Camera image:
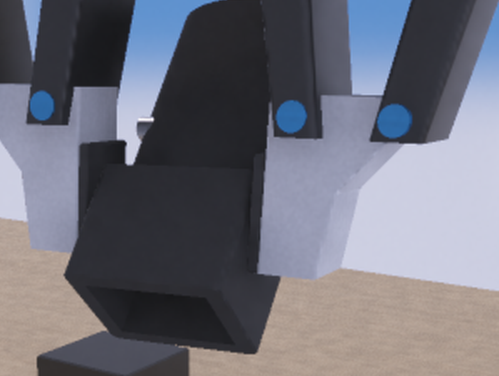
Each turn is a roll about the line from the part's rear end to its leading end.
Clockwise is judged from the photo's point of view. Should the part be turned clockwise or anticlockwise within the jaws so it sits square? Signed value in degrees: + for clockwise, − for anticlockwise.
+2
